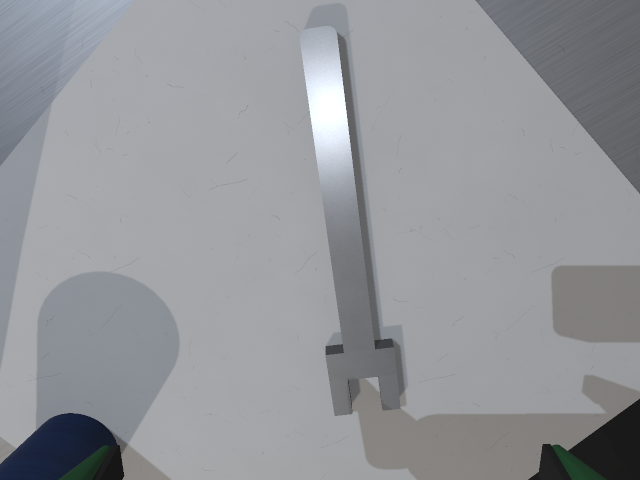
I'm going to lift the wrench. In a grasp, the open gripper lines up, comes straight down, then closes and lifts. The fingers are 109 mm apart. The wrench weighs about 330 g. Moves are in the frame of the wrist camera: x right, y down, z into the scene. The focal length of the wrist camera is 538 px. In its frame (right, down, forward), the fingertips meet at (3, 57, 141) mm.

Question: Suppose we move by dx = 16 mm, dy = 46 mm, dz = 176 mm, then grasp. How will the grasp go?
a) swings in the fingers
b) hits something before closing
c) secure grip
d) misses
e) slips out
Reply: e

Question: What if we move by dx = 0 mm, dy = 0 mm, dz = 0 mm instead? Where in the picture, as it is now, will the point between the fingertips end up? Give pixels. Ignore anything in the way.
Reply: (328, 459)

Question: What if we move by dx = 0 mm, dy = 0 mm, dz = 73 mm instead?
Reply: (326, 384)
